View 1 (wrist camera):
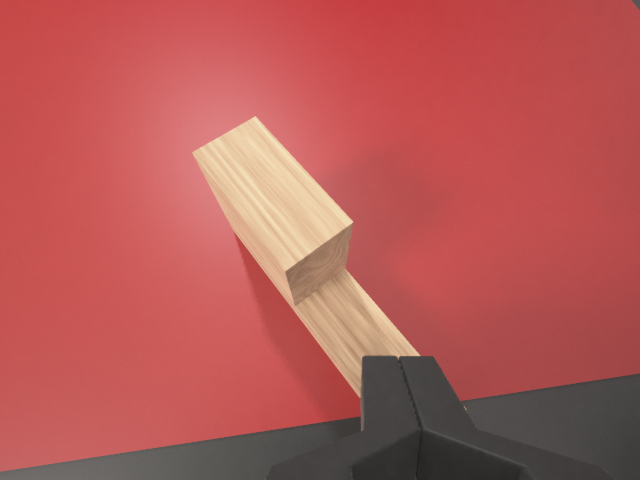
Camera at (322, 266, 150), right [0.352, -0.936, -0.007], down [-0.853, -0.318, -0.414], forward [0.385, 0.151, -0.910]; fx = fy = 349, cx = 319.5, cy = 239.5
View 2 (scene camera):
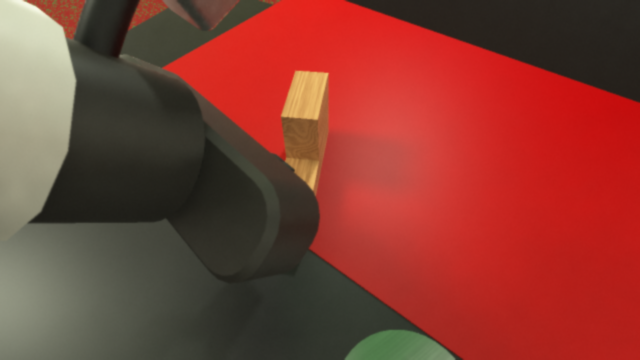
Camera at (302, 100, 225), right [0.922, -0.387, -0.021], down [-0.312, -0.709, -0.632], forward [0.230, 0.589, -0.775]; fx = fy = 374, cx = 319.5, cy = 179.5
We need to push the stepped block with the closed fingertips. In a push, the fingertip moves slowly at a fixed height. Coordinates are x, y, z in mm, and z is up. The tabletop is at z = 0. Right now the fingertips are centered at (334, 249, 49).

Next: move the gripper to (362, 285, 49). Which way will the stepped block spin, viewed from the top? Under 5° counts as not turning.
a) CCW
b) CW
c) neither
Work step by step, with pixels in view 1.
The push goes from (396, 378) to (309, 245).
In view 1, it goes mostly up.
The center of mass is at (304, 262). Projected to the push's height, it's at (301, 234).
The push's line passes through the center of mass.
Pushing up, through the center of mass, slides it with almost no turn.
Answer: c
